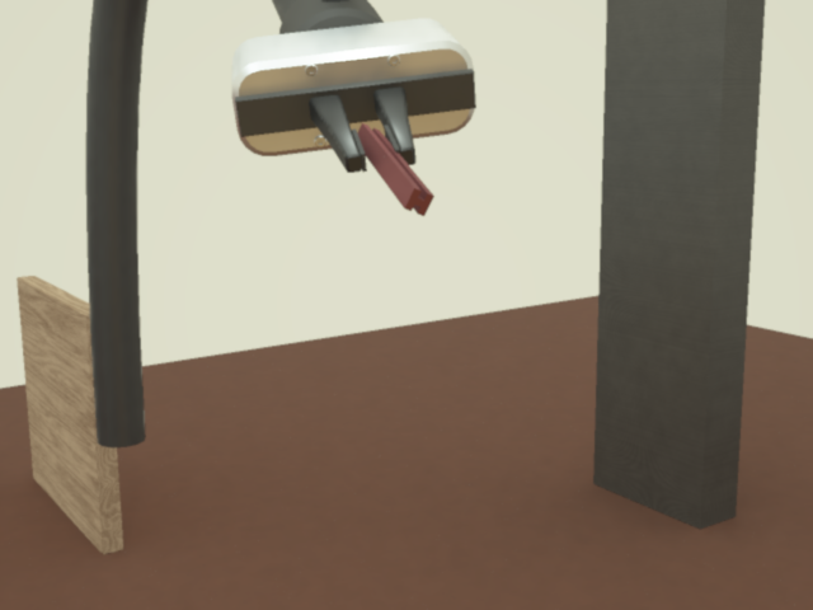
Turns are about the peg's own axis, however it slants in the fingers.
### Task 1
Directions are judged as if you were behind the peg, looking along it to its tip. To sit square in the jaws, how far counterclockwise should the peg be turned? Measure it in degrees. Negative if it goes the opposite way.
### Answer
-31

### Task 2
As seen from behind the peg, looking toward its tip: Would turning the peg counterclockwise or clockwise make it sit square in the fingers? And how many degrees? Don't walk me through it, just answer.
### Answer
clockwise, 31 degrees
